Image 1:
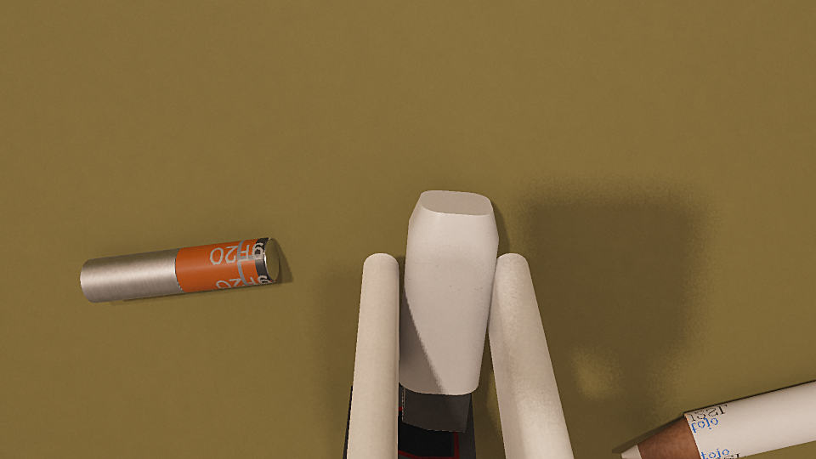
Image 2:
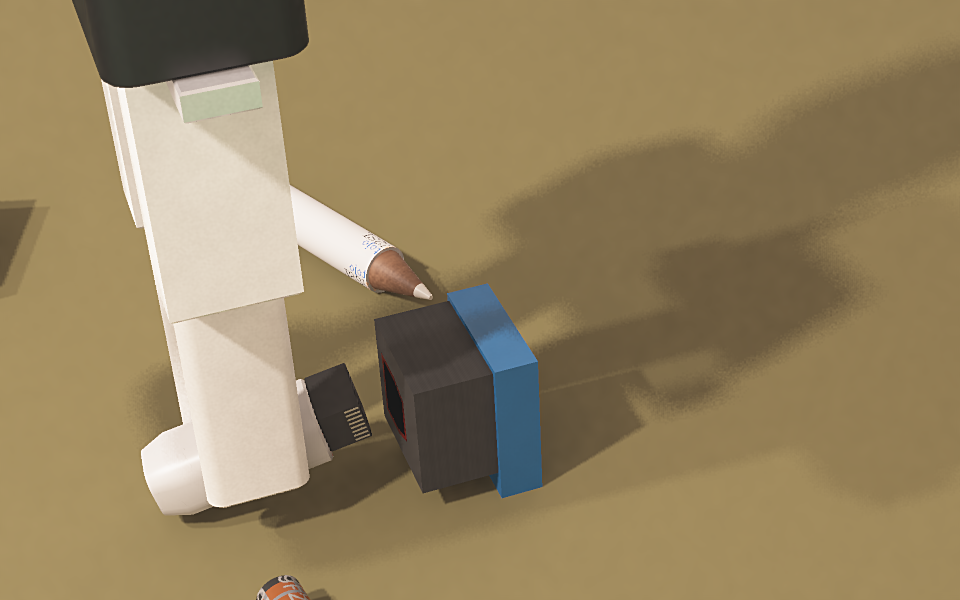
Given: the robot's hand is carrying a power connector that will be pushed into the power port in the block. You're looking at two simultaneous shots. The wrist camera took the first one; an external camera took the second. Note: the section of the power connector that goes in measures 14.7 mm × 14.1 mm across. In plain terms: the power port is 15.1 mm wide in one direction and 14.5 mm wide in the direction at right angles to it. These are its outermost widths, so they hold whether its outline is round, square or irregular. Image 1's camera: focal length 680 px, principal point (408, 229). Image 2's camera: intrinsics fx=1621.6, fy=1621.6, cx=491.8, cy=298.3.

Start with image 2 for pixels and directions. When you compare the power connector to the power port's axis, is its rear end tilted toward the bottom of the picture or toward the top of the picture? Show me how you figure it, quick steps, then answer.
Tip at (359, 402)
50 mm back along its center line: (161, 479)
If it were straight, that would be at (150, 456)
The difference has a component of 25.4 px toward the bottom of the picture
At about 4.31 px/mm, that's 25.4 / 4.31 = 5.9 mm
Its rear end leans asin(5.9 / 50) = 7° that way, so its tip points toward the top of the picture
Answer: Down
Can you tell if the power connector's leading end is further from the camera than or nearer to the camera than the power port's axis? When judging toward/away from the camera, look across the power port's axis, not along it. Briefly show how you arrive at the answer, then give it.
Image 2: tip at (359, 402), power port at (394, 401)
Image 1: tip at (432, 410), power port at (423, 430)
Let g be the gap along the axis, d the offset away from image 2's camera, and s the offset downward in image 2
s ≈ -1.8 mm
In image 2 it looks 8.0 mm out along the axis: 0.98 g + 0.18 d = 8.0
In image 1 it looks 2.1 mm across the axis (right is positive): 0.76 d - 0.65 s = 2.1
Solving: g = 7.9 mm, d = 1.2 mm
Answer: Further
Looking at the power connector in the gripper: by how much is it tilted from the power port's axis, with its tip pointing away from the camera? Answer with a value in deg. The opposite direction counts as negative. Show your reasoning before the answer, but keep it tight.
If it were straight, the power connector would be seen about 81° from end-on
It's seen about 92° from end-on
Its rear end leans 92 - 81 = 11° further from the camera, so its tip points nearer to the camera
Answer: -11
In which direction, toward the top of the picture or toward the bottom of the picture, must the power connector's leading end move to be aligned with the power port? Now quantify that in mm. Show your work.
Tip at (359, 402), power port at (394, 401)
Gap along the axis ≈ 7.9 mm
Pushed straight in, it lands at (391, 394)
Its miss has a component of 7.7 px toward the top of the picture
Scale that way ≈ 4.2 px/mm
Offset = 7.7 / 4.2 = 1.8 mm
Answer: Down, 1.8 mm
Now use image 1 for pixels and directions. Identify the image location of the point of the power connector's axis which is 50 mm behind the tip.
(455, 211)
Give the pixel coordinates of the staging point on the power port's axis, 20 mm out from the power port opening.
(424, 371)
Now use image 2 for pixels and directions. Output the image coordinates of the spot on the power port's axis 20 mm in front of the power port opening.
(313, 422)
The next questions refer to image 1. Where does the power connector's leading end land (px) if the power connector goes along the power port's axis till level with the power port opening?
(431, 432)
